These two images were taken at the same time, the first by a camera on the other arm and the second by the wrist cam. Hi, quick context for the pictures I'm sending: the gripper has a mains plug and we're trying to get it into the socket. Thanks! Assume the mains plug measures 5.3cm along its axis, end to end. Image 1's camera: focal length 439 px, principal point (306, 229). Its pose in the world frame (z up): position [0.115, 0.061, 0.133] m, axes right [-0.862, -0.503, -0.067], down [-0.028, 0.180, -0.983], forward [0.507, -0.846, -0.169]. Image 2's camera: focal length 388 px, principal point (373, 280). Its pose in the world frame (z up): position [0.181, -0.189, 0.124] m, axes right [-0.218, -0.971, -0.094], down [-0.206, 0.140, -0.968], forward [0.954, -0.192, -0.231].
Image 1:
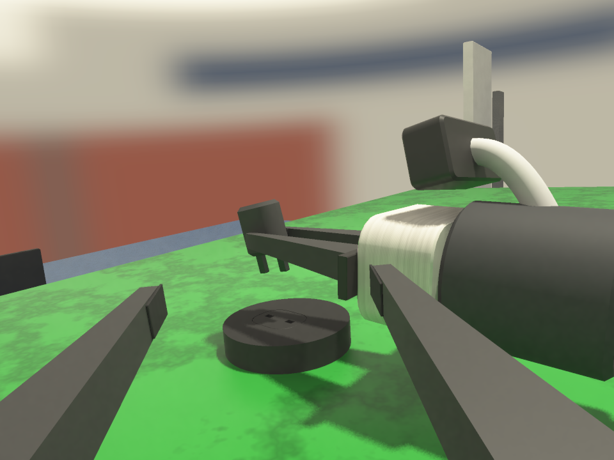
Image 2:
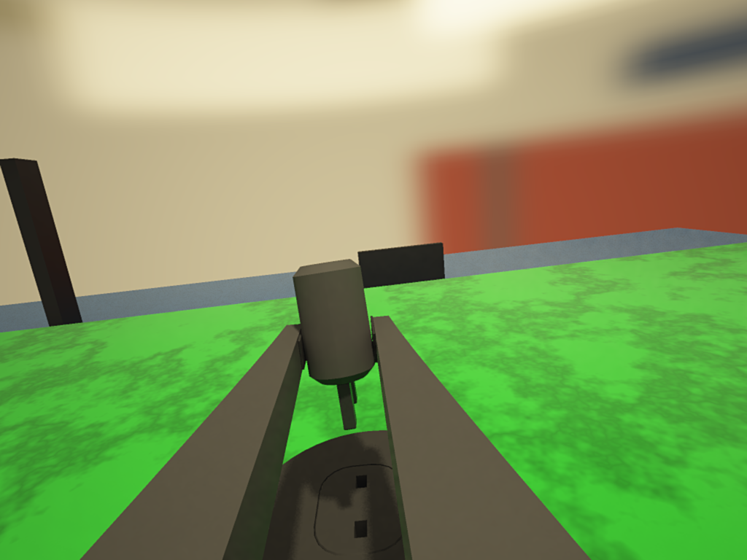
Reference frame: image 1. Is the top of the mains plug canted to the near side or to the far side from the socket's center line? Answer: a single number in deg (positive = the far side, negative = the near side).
5
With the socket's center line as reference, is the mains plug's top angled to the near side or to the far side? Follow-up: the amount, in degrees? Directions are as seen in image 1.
Far side, 5°
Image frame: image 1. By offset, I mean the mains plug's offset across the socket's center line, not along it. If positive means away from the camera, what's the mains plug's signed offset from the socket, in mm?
+1.1 mm
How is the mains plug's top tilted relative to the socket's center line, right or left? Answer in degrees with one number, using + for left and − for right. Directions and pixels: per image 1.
10
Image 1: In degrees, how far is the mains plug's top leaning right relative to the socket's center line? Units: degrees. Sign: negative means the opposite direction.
-10
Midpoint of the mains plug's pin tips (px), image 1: (274, 271)
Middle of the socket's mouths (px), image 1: (279, 318)
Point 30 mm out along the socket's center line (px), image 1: (276, 281)
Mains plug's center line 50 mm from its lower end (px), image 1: (258, 207)
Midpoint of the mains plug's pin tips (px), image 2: (351, 412)
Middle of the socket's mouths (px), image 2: (361, 503)
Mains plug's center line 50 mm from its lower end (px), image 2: (328, 272)
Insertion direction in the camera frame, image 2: [0.09, 0.97, 0.23]
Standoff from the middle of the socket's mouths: 36.8 mm
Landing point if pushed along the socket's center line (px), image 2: (362, 500)
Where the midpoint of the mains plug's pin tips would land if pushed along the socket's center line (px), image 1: (278, 318)
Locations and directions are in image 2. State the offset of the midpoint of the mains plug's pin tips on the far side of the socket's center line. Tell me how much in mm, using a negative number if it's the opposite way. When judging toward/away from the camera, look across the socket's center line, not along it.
1.1
